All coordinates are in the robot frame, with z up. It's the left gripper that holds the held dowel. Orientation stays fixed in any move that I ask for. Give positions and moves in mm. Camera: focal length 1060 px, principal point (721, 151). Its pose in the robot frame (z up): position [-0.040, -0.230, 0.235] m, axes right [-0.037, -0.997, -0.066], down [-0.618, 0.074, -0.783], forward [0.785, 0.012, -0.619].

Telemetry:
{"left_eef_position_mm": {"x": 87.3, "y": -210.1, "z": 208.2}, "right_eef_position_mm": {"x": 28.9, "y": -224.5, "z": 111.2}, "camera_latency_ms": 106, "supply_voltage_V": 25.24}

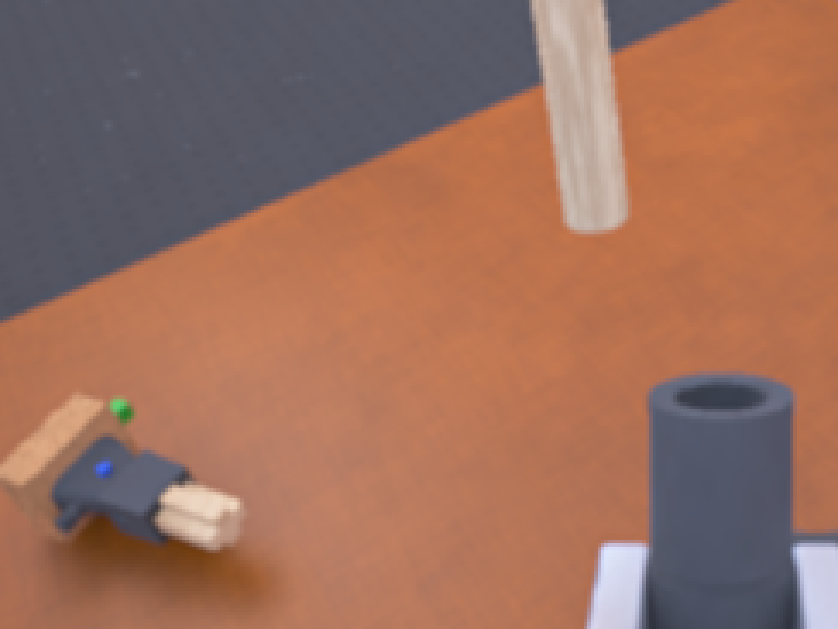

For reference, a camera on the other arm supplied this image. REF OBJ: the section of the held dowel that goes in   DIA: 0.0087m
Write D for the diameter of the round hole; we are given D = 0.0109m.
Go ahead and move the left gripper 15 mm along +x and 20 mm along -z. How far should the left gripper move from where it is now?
{"x": 15.0, "y": 0.0, "z": -20.0}

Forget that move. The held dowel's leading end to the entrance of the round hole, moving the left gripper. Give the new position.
{"x": 57.4, "y": -225.8, "z": 206.1}
